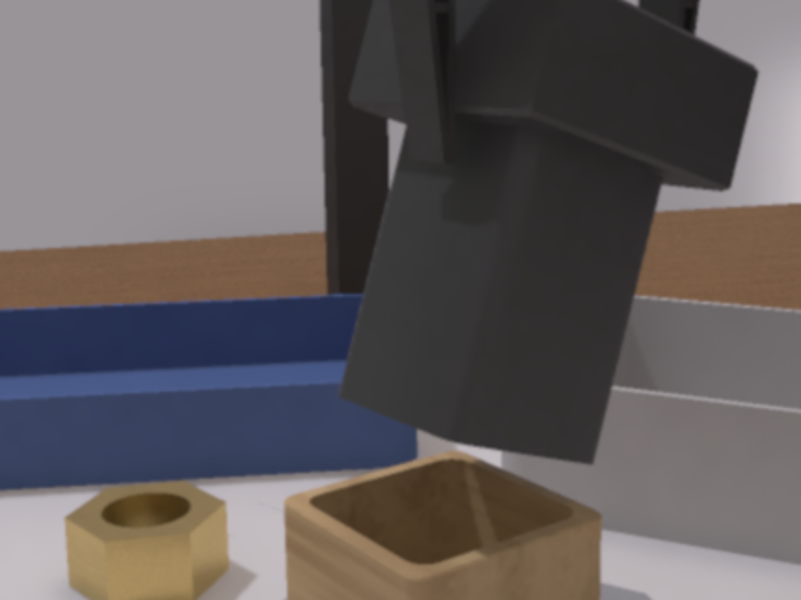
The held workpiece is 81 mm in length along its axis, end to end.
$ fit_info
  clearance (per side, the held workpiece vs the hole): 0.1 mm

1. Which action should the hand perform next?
Swing the held workpiece's tail end 14° left and 13° closer to the camera, pivoting on its leading end. Shift the held workpiece 5 mm left and 4 mm closer to the camera. Then push it straight in.
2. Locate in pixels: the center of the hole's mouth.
[439, 506]
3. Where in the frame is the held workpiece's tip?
[463, 429]
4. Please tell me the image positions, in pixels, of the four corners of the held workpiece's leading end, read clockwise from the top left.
[329, 393], [473, 418], [602, 466], [452, 443]
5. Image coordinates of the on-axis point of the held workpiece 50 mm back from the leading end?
[526, 177]
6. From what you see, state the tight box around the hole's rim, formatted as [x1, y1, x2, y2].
[300, 455, 583, 569]
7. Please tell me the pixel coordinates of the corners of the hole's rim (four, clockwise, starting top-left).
[300, 499], [455, 455], [583, 513], [419, 569]
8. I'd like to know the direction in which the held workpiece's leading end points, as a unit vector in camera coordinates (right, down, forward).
[-0.24, 0.97, -0.03]
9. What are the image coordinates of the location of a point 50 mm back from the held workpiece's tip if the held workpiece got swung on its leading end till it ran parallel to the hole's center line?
[462, 170]
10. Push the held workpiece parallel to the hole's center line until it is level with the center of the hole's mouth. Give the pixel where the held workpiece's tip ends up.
[464, 498]
